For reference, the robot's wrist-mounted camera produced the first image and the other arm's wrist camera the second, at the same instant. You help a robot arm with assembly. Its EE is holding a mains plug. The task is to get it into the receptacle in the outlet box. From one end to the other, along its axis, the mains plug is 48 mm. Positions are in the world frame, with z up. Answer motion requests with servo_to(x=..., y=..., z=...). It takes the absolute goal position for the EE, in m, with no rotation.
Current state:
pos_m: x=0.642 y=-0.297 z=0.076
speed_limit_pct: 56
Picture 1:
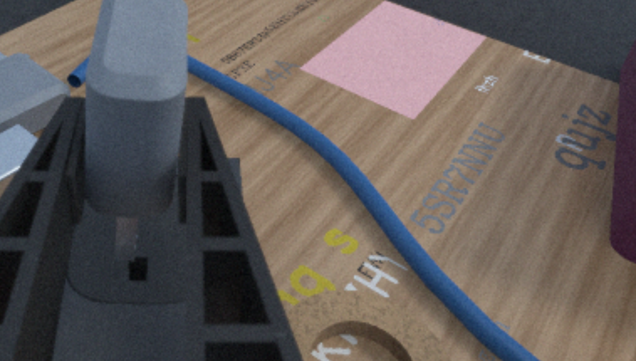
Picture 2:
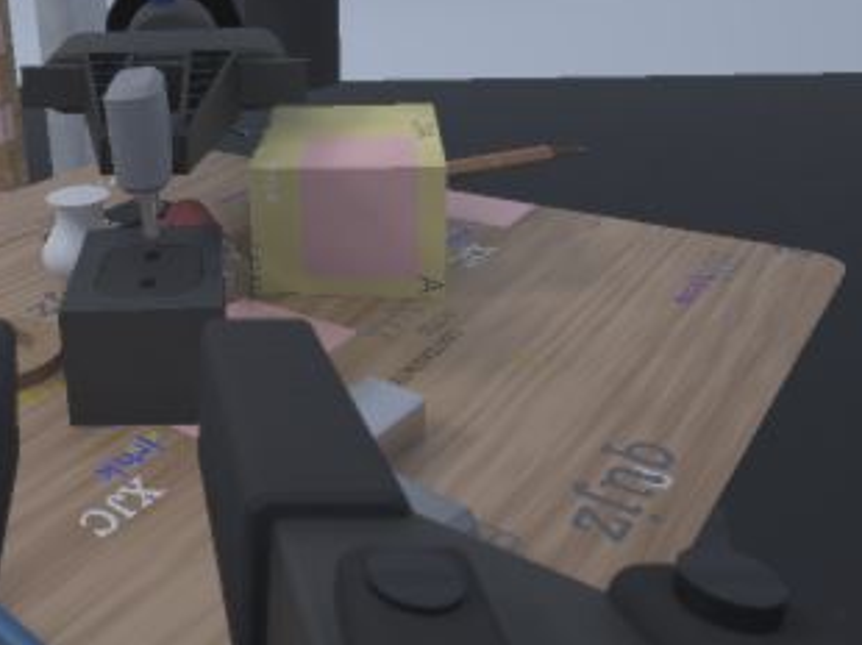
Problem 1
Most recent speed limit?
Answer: 56%
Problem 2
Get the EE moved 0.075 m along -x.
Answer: servo_to(x=0.567, y=-0.297, z=0.076)
